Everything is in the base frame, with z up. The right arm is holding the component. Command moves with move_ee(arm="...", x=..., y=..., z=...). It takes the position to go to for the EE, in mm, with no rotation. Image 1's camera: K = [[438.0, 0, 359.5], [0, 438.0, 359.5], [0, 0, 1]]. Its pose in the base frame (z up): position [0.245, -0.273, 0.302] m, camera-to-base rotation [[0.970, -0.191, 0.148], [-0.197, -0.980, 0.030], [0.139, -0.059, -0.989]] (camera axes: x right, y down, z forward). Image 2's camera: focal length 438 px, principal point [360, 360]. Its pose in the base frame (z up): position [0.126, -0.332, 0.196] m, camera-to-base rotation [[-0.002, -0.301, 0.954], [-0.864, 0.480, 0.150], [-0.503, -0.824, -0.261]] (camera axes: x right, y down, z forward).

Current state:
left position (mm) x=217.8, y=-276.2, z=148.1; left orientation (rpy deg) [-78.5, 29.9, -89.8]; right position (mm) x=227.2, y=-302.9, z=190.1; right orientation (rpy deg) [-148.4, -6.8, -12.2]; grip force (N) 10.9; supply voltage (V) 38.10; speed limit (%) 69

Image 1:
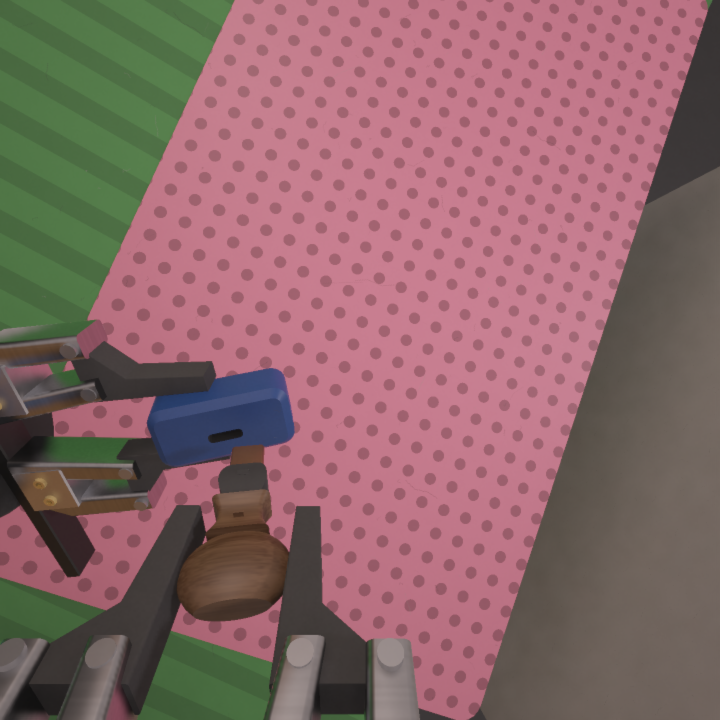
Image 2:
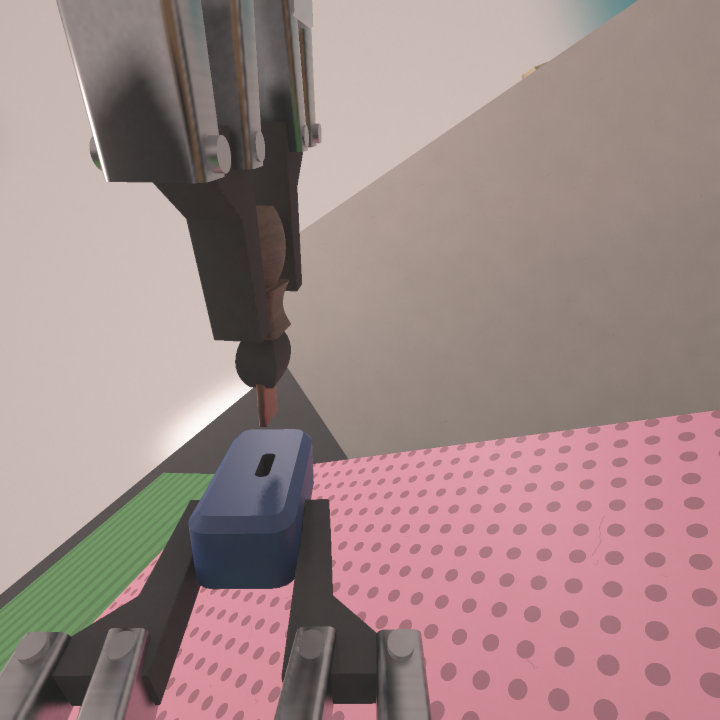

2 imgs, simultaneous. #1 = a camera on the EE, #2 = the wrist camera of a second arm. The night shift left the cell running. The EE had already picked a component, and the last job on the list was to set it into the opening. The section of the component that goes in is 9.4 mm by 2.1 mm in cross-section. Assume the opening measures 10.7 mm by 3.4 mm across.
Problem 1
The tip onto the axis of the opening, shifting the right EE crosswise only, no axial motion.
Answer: move_ee(arm="right", x=220.0, y=-302.9, z=190.1)
